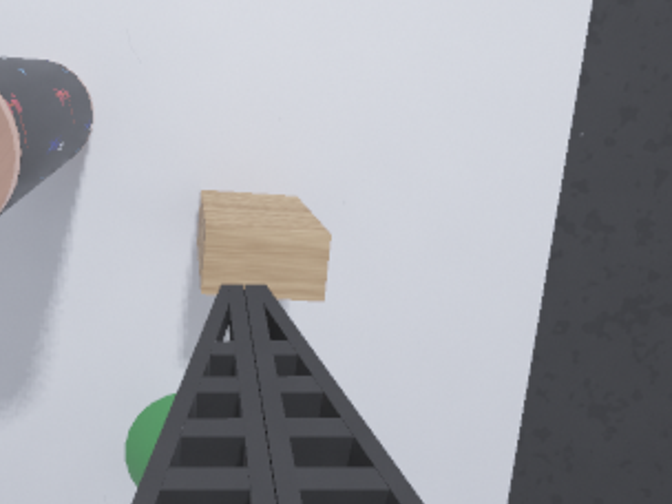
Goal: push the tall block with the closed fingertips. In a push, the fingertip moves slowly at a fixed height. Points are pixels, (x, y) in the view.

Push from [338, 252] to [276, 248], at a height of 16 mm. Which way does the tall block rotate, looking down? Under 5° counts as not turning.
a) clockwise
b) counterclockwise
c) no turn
a
